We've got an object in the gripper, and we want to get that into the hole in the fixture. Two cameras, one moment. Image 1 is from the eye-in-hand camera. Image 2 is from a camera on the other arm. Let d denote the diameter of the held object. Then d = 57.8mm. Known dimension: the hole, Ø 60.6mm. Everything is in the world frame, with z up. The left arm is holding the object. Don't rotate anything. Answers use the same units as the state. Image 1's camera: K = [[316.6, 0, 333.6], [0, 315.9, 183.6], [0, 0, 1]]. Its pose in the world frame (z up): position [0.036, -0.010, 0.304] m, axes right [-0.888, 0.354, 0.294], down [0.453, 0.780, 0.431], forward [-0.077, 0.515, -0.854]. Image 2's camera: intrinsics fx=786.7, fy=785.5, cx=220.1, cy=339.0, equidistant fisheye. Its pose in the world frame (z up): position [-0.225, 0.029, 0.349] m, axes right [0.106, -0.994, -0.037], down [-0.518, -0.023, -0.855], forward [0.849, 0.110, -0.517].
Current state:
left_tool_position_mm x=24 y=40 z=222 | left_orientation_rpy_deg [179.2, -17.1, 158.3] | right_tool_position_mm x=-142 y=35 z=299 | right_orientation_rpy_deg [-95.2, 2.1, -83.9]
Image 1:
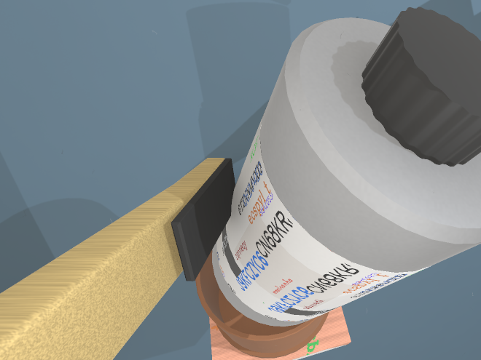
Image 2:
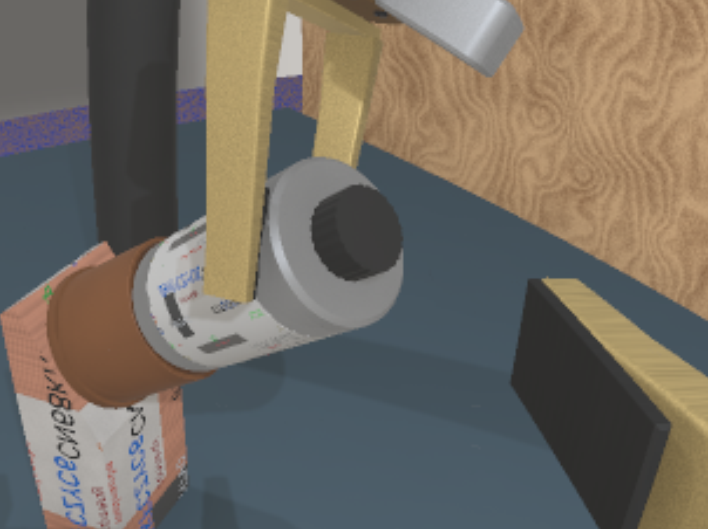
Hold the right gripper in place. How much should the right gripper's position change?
x=0 y=0 z=0
